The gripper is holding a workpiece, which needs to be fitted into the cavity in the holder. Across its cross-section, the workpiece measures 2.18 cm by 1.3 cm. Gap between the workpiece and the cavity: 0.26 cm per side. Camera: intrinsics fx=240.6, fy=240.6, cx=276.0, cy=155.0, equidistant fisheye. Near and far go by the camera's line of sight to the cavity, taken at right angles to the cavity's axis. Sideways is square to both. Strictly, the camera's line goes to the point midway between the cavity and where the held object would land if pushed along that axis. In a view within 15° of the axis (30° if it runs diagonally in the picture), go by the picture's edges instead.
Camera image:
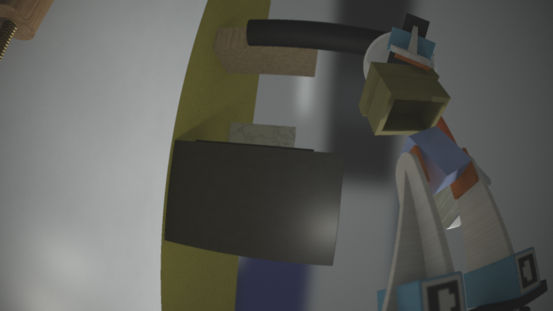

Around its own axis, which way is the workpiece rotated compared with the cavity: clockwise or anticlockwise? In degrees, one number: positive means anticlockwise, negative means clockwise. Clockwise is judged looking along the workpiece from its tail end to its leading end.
-0.2
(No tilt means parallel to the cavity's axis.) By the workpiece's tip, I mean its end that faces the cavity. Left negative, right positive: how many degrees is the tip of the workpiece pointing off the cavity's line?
-18.8°
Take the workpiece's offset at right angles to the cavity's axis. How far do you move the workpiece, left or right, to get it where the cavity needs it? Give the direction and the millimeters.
3.7 mm right
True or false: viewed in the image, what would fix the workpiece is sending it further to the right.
True
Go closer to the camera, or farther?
Closer.
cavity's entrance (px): (413, 116)
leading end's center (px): (417, 140)
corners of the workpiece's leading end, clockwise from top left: (408, 136), (434, 126), (426, 144), (399, 155)
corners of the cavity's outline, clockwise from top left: (395, 100), (443, 103), (428, 130), (382, 130)
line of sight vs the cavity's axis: 53.1°
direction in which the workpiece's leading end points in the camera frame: [-0.37, -0.65, 0.66]
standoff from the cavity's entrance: 6.1 mm
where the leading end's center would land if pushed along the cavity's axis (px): (413, 131)
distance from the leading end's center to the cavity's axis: 10.6 mm
